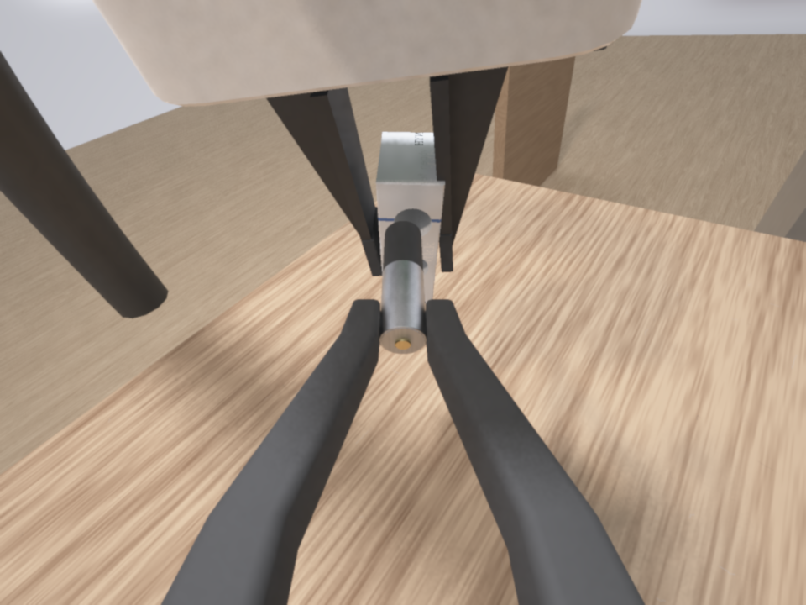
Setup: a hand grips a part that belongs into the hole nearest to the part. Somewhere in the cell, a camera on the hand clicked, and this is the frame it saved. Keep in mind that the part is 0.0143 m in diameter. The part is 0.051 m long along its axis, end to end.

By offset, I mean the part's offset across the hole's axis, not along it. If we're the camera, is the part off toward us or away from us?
toward us
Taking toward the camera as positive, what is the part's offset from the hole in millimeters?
2.7 mm
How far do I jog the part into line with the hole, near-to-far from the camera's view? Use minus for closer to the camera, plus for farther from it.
+2.7 mm
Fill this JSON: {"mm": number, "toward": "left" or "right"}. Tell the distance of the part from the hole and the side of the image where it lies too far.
{"mm": 3.7, "toward": "left"}
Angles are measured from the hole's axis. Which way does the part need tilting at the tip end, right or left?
Right
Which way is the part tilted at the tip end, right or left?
Left
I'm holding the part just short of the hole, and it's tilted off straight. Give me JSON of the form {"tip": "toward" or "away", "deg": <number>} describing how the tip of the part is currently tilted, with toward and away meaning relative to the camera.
{"tip": "away", "deg": 5}
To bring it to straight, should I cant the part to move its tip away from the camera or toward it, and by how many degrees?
Tip toward the camera, 5°
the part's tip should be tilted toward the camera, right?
yes
